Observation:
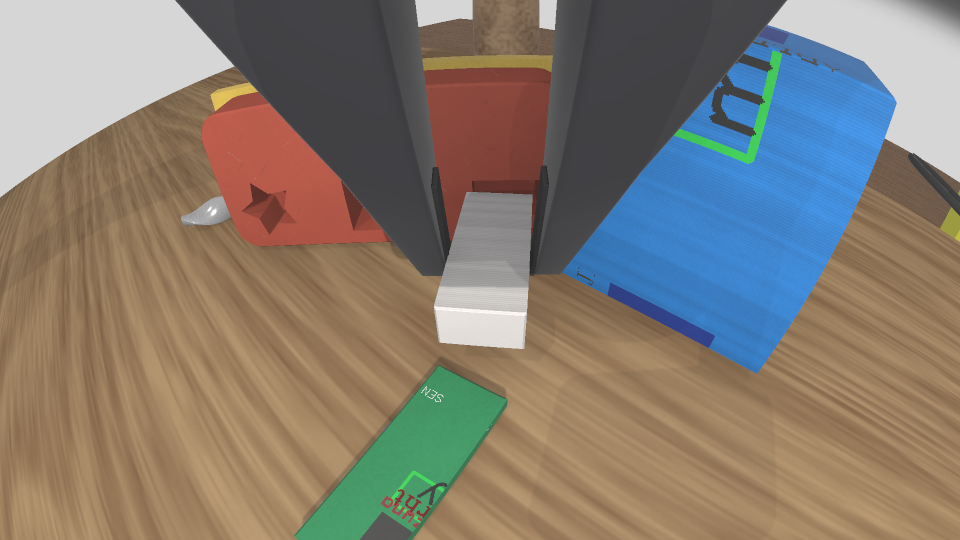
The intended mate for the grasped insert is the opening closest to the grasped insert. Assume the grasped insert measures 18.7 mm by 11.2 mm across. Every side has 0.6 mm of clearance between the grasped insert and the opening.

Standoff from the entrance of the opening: 3.7 mm
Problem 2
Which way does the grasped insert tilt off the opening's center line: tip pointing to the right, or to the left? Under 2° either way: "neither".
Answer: Right
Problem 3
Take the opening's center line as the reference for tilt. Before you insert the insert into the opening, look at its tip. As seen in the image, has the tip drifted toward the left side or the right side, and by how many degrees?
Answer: The right side, 6 degrees
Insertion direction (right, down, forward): [0.01, -0.67, 0.74]
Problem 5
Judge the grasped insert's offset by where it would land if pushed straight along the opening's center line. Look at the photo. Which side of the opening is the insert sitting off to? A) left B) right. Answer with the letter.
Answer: A
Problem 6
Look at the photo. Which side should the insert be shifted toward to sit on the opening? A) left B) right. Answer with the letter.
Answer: B
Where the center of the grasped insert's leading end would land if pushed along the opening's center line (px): (499, 202)
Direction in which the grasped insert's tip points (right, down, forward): [0.12, -0.64, 0.76]
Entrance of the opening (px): (506, 198)
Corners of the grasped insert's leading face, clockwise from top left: (468, 192), (530, 195), (529, 225), (469, 222)
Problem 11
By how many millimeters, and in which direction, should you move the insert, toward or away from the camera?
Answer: 1.2 mm toward the camera
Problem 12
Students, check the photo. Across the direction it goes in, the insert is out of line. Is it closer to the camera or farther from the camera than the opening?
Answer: Farther
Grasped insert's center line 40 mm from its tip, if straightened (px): (503, 312)
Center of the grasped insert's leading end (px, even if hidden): (499, 209)
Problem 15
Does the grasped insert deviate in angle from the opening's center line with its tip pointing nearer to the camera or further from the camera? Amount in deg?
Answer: Further, 2°
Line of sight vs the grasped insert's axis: 32°
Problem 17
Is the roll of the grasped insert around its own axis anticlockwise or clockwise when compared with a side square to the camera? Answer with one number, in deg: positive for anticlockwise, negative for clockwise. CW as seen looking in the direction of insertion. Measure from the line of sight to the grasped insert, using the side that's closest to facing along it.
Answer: 7
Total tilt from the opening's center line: 7°
